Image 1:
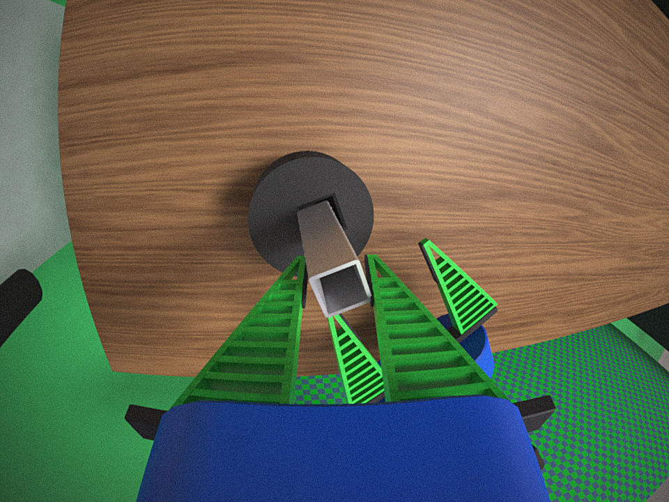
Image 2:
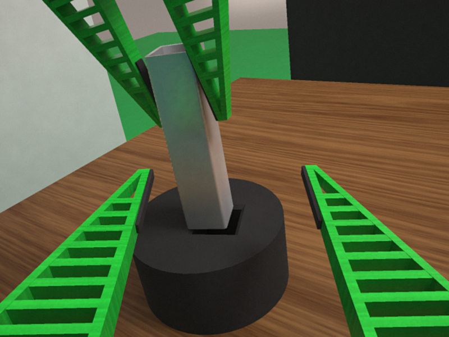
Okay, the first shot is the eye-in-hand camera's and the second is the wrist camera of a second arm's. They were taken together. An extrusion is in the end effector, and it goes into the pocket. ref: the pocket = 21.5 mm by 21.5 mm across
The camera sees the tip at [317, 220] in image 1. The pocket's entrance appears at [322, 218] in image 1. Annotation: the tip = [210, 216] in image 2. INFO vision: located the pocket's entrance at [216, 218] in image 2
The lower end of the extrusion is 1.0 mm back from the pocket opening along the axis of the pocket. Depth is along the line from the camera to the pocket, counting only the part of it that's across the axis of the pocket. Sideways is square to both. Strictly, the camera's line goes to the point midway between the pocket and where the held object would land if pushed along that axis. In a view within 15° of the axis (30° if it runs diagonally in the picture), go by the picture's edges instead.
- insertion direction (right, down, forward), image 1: [-0.18, -0.39, 0.90]
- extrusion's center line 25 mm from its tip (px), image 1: [322, 234]
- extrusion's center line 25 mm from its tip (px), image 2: [201, 173]
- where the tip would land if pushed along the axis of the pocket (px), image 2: [211, 218]
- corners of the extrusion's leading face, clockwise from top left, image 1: [296, 211], [327, 199], [338, 228], [308, 240]

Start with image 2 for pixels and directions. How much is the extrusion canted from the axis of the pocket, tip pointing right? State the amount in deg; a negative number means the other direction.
+1.2
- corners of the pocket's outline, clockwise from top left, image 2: [201, 206], [241, 206], [234, 232], [190, 231]
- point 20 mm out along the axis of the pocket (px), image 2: [210, 184]

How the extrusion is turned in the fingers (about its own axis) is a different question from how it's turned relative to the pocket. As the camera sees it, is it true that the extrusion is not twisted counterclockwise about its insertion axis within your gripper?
No

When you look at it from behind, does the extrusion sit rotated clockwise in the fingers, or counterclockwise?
counterclockwise
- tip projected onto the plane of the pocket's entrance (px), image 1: [317, 219]

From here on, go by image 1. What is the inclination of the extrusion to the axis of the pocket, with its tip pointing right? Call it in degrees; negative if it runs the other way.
+1.2
